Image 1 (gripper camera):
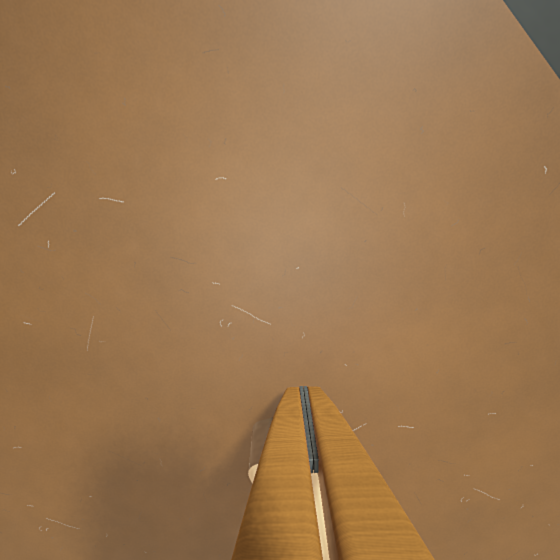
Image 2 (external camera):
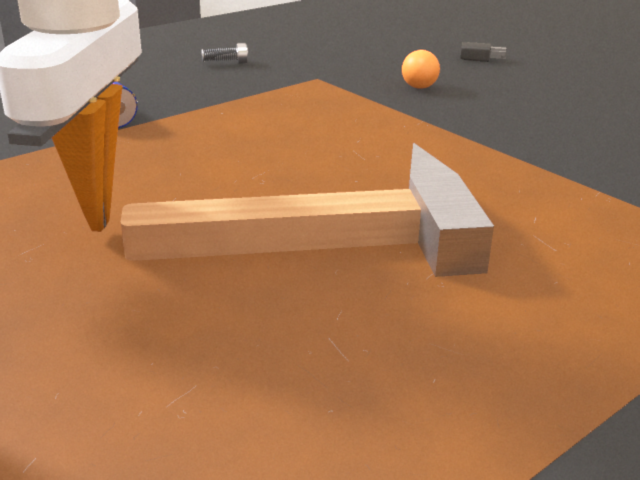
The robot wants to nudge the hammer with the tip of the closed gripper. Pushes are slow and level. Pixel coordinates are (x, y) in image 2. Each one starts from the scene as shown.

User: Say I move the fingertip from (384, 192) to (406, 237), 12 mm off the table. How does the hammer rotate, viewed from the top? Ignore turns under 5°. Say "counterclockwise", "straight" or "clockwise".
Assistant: counterclockwise

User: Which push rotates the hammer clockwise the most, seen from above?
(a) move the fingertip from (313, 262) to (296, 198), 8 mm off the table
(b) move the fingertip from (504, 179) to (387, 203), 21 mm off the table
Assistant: (a)

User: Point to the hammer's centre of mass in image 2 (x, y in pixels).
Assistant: (425, 212)

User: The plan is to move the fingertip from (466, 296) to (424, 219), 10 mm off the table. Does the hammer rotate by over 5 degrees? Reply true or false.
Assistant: false

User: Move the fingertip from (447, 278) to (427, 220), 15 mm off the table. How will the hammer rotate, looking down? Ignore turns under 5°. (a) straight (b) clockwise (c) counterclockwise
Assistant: a

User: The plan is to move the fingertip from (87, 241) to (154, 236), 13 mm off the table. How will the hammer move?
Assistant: It slides along with almost no turn.
